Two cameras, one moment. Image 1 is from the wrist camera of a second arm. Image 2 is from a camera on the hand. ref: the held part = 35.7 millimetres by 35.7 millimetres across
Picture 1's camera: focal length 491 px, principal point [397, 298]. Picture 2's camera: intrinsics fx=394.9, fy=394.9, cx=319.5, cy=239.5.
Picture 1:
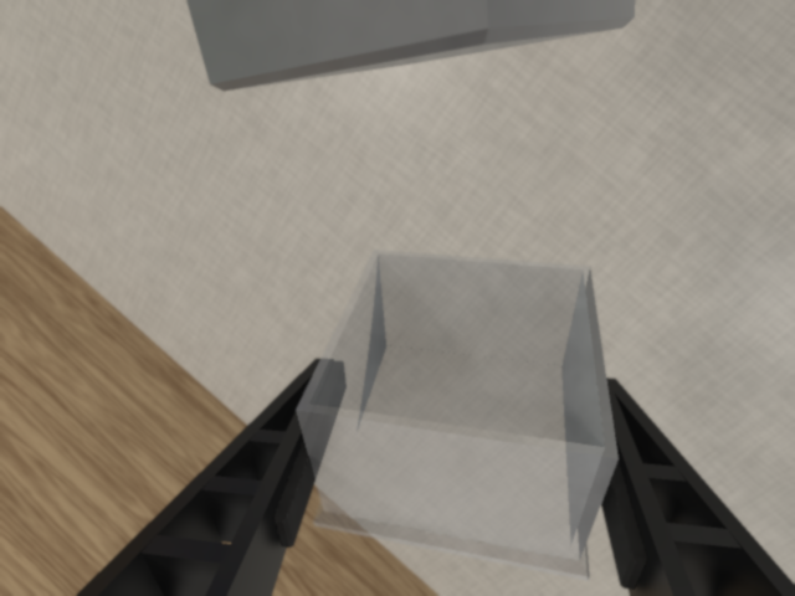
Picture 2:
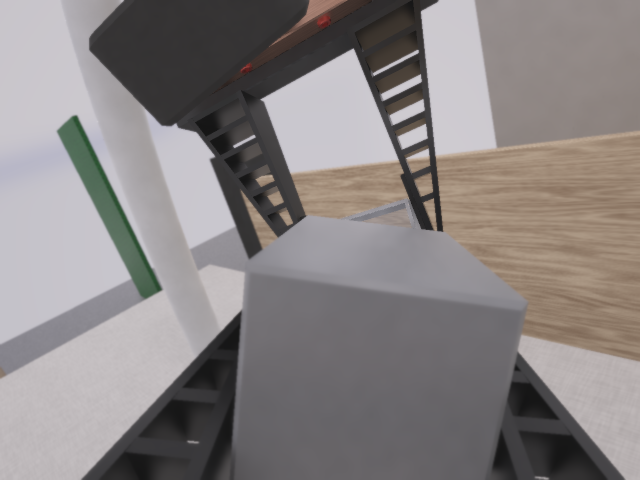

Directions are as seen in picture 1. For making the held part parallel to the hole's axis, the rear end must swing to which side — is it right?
yes

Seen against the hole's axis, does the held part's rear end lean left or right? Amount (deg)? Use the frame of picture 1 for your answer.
left, 6°

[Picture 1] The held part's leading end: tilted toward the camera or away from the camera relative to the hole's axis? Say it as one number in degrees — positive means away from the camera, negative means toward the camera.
-13

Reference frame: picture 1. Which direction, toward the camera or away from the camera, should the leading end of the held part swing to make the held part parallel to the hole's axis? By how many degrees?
away, 13°

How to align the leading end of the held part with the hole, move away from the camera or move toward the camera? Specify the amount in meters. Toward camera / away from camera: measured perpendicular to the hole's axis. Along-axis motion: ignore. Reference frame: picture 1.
toward, 0.0047 m

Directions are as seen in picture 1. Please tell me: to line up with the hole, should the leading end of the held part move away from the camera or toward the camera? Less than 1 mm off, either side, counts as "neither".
toward

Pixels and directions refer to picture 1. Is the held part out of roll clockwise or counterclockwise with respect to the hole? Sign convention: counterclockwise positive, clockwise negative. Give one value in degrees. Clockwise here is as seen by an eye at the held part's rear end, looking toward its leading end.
-24

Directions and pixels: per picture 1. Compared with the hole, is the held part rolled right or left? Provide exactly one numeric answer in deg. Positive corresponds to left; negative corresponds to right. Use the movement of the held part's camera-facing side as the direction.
+24

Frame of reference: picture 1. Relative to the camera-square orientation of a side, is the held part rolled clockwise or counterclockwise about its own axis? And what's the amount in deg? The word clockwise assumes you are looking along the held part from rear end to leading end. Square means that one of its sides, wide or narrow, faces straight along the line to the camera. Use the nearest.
clockwise, 35°
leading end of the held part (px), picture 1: [427, 59]
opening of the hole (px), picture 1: [464, 327]
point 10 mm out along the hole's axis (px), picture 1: [467, 275]
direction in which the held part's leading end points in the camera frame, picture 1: [0.14, 0.90, 0.41]
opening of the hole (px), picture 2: [368, 266]
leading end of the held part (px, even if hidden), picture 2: [366, 287]
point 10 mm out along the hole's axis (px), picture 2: [363, 269]
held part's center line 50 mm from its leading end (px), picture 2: [364, 387]
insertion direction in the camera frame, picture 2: [0.31, -0.02, 0.95]
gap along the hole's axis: 0.0377 m
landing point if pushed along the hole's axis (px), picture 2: [387, 273]
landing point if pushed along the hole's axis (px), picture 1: [430, 307]
